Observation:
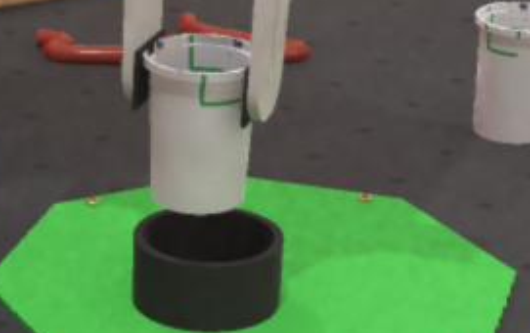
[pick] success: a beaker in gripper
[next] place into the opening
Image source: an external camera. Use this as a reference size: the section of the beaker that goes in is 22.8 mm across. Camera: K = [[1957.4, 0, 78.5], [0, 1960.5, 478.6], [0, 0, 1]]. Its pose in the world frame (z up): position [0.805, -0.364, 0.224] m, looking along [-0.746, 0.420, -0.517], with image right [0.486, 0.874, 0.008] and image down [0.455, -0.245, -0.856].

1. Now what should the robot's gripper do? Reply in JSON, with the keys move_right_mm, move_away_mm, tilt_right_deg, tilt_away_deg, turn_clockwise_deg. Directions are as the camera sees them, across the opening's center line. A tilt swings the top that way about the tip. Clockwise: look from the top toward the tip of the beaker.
{"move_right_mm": 3.1, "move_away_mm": 3.3, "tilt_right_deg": 0, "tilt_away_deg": 0, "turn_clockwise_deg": 0}
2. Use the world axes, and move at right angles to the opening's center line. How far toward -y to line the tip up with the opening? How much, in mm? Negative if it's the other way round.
-4.4
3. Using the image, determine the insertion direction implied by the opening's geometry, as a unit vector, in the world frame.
[0.00, 0.00, -1.00]
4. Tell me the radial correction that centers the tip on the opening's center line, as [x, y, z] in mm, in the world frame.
[-1.1, 4.4, 0.0]
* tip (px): (197,195)
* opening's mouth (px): (208,234)
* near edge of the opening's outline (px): (207,262)
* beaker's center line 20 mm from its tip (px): (200,117)
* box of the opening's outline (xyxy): [142, 208, 274, 262]
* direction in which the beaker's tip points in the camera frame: [-0.01, 0.86, 0.52]
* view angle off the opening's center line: 66.1°
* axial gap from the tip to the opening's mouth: 11.8 mm
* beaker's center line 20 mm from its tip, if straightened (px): (200,117)
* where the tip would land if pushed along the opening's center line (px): (195,240)
